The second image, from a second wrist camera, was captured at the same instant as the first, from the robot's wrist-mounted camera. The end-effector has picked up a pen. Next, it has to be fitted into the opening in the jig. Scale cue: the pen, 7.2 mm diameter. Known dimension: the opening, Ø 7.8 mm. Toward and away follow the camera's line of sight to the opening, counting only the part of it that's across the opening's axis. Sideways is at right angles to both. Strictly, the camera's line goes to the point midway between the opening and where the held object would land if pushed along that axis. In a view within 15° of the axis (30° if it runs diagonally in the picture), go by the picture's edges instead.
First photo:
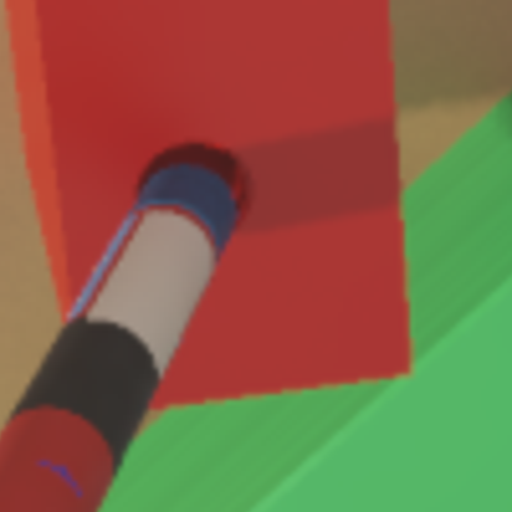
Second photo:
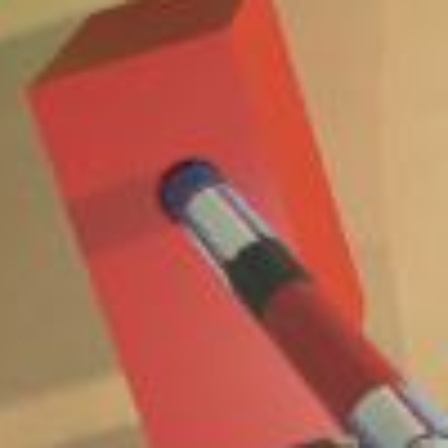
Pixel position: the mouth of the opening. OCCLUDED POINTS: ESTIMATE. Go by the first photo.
[194, 194]
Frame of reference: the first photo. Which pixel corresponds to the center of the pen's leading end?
[190, 206]
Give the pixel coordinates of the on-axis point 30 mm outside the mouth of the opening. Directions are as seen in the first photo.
[266, 393]
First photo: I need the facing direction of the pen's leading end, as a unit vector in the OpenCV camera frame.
[0.33, -0.30, 0.89]
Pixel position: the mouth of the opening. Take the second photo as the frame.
[192, 193]
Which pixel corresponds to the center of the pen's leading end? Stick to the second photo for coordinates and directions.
[193, 191]
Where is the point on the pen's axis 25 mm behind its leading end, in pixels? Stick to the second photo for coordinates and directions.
[248, 256]
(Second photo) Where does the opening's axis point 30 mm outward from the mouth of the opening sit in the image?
[159, 272]
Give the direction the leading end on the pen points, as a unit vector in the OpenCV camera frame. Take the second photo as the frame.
[-0.33, -0.39, 0.86]
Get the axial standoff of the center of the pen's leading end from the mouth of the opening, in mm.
1.0
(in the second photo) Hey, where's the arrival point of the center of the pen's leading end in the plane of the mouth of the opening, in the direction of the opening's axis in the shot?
[194, 189]
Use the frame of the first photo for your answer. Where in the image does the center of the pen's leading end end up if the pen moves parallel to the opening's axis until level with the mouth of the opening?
[188, 200]
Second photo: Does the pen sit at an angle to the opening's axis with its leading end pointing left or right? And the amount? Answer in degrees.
18.4 degrees left
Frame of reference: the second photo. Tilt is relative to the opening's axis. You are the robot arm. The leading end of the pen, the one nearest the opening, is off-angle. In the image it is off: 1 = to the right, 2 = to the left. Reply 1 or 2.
2
